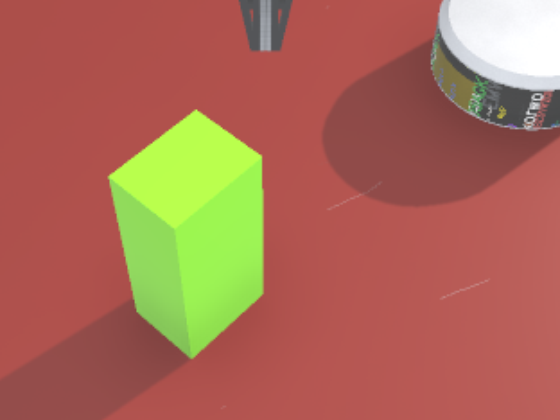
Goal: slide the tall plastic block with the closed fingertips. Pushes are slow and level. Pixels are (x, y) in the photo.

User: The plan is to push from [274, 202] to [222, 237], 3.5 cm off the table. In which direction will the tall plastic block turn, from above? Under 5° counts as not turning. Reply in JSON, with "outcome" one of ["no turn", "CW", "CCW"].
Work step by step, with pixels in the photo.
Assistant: In the photo, it goes mostly left.
The center of mass is at [193, 241]. Projected to the push's height, it's at [195, 256].
The push's line passes through the center of mass.
Pushing left, through the center of mass, slides it with almost no turn.
Answer: {"outcome": "no turn"}
